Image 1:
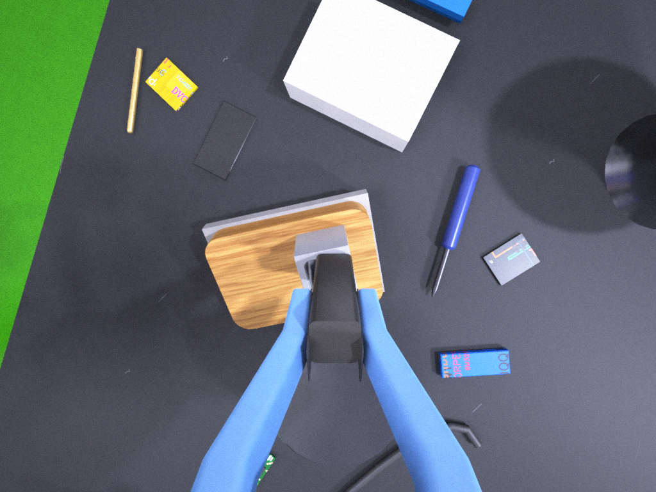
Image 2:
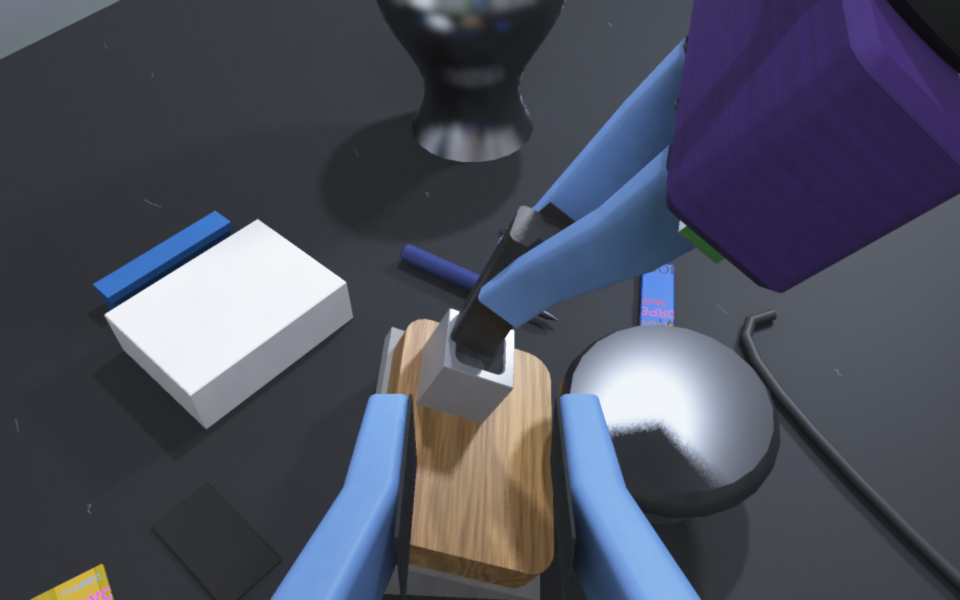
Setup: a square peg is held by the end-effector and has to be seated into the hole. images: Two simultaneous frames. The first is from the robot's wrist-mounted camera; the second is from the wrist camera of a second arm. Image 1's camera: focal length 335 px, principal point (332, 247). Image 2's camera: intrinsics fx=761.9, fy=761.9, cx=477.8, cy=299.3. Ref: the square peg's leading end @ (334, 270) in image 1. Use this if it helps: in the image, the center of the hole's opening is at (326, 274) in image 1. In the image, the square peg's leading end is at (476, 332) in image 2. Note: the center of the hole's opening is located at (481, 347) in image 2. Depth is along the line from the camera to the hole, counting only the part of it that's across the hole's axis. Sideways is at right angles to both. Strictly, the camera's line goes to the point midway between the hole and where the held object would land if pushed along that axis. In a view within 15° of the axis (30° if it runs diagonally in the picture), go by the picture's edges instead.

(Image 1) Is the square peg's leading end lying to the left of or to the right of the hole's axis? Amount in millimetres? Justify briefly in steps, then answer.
Tip at (334, 270), hole at (326, 274)
Gap along the axis ≈ 2.5 mm
Pushed straight in, it lands at (333, 267)
Its miss has a component of 7.5 px to the right
Scale that way ≈ 1.82 px/mm
Offset = 7.5 / 1.82 = 4.1 mm
Final answer: Right, 4.1 mm
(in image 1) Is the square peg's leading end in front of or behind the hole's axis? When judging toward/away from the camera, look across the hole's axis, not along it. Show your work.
Image 1: tip at (334, 270), hole at (326, 274)
Image 2: tip at (476, 332), hole at (481, 347)
Let g be the gap along the axis, d the offset away from image 1's camera, and s the offset to the right in image 1
s ≈ 4.1 mm
In image 1 it looks -2.3 mm out along the axis: 0.52 g + 0.86 d - 0.02 s = -2.3
In image 2 it looks -5.2 mm across the axis (right is positive): 0.95 d - 0.31 s = -5.2
Solving: g = 2.6 mm, d = -4.1 mm
Final answer: In front
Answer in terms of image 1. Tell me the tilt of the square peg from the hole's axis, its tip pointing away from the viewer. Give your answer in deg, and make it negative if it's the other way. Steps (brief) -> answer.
If it were straight, the square peg would be seen about 30° from end-on
It's seen about 26° from end-on
Its tail end leans 30 - 26 = 4° toward the viewer, so its tip points away from the viewer
Final answer: 4
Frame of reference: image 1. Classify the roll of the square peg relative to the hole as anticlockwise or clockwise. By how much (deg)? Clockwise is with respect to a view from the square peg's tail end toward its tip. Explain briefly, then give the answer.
Across its tip, its midline runs from (316, 270) to (351, 270)
Matched to the hole, that would run from (316, 273) to (351, 266)
So it's rolled about 12° clockwise
Final answer: Clockwise, 12°
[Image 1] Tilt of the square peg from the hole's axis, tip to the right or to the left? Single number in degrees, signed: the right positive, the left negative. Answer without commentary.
2
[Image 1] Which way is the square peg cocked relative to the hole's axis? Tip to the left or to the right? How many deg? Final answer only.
Right, 2°
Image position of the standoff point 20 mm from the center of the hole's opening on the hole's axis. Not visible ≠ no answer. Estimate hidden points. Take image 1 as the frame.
(327, 295)
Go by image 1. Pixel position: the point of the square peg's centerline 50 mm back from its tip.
(334, 325)
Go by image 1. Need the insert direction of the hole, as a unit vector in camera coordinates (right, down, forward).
[-0.04, -0.44, 0.90]
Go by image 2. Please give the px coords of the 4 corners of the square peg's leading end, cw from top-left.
(461, 305), (503, 325), (492, 359), (448, 339)
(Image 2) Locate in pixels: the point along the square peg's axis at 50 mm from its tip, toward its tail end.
(526, 252)
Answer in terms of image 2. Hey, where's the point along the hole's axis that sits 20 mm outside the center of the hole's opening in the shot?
(503, 318)
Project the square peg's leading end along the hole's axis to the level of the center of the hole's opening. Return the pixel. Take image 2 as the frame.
(474, 335)
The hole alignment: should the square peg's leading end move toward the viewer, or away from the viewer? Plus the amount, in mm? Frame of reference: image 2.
Toward, 2.7 mm
